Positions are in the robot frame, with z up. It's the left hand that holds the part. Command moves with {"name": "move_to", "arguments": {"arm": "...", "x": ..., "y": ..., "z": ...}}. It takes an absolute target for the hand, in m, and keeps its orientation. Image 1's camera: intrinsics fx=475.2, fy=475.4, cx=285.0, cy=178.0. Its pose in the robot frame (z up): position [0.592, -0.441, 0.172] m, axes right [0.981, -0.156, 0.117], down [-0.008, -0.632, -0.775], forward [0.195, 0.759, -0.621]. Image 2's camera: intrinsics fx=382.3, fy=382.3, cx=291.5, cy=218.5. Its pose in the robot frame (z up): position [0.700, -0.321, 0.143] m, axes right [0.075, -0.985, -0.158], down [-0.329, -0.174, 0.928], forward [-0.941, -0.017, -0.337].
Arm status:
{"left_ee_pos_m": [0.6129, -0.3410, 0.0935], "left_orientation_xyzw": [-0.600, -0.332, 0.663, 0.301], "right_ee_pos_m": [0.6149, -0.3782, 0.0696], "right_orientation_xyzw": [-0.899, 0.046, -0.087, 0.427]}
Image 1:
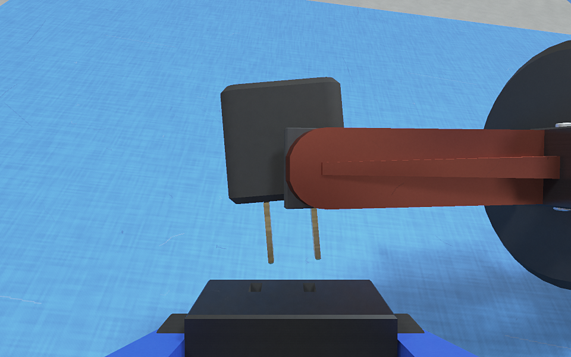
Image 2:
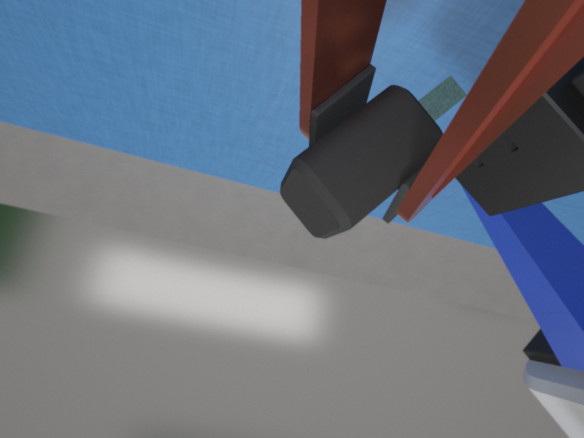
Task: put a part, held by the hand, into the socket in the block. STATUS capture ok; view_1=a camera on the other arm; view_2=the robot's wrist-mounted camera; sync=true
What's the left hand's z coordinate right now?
0.0935 m
